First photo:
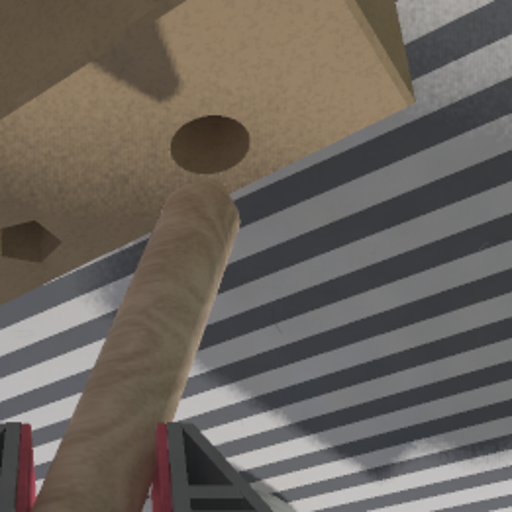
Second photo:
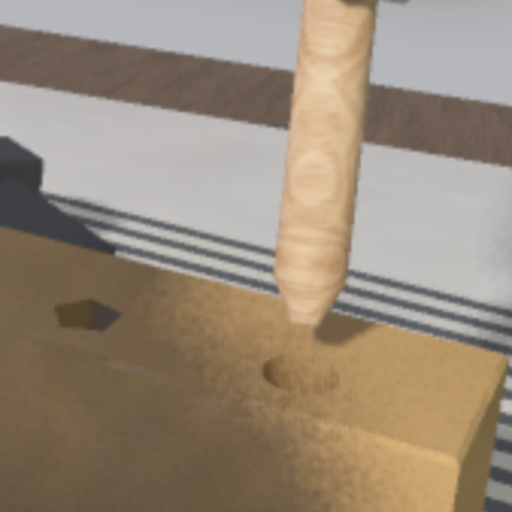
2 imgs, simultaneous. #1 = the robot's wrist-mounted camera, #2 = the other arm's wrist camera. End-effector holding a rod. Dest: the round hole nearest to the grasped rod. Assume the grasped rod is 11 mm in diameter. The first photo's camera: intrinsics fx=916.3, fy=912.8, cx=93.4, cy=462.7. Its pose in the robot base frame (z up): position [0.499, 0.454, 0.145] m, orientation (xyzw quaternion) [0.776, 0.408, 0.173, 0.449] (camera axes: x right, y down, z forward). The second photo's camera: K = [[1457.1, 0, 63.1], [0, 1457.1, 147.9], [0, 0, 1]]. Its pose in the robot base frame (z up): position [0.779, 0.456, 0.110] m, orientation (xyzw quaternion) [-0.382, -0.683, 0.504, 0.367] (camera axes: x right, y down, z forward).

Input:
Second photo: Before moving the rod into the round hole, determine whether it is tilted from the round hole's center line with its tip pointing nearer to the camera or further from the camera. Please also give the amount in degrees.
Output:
22° nearer
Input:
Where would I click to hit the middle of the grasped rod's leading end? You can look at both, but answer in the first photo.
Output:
[211, 191]
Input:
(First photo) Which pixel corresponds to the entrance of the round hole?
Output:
[210, 145]
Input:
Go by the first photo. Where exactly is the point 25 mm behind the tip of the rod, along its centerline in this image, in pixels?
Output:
[168, 303]
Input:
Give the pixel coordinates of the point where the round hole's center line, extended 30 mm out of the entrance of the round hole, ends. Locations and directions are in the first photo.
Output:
[222, 314]
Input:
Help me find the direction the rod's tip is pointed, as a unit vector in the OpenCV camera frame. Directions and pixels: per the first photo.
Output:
[0.30, -0.75, 0.59]
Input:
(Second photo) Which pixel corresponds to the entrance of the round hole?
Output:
[300, 374]
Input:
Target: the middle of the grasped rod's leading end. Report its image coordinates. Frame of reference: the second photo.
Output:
[305, 322]
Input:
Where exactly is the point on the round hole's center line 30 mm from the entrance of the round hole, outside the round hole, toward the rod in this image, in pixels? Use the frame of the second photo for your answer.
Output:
[321, 191]
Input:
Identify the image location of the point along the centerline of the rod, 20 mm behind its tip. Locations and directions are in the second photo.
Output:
[319, 189]
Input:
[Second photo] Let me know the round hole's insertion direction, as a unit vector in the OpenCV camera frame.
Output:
[-0.04, 0.93, 0.36]
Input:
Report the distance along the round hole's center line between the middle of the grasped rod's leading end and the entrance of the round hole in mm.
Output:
8.6 mm
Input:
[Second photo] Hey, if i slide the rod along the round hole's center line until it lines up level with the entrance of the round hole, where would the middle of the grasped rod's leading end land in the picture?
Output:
[299, 373]
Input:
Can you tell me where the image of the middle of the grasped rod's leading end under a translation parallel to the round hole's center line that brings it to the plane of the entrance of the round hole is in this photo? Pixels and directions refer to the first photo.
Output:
[208, 146]
